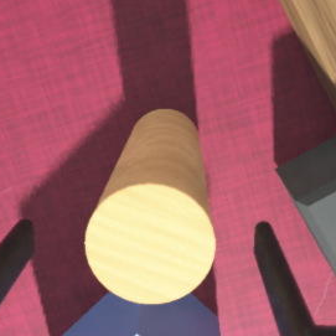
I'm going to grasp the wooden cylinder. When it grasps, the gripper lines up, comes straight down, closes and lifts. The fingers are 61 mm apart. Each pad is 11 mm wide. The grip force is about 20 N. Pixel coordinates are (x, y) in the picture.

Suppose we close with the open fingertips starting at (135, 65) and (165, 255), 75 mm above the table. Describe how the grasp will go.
It's held firmly, and lifts cleanly.
